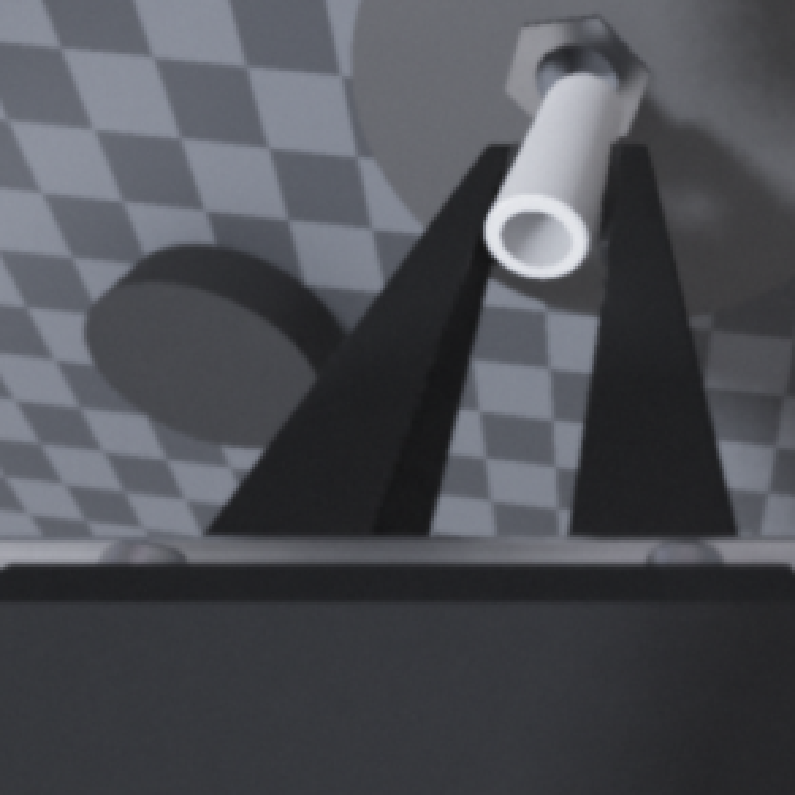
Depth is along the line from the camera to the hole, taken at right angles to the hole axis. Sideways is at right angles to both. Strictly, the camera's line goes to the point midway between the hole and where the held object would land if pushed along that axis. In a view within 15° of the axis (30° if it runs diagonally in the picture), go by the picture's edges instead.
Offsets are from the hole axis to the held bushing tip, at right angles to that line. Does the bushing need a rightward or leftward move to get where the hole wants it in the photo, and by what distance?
Leftward, 2.9 mm
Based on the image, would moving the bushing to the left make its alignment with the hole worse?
No
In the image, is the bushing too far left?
No
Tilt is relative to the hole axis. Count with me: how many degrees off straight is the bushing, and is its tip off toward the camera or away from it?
3 degrees, away from the camera.
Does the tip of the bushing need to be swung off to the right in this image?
Yes.
